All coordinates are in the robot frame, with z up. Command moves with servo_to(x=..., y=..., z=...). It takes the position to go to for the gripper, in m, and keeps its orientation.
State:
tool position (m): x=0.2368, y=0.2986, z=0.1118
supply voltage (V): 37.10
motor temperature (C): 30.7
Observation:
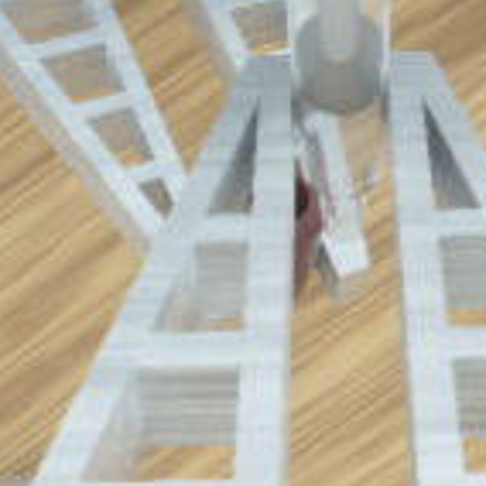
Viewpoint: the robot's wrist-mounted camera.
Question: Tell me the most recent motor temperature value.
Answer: 30.7 C
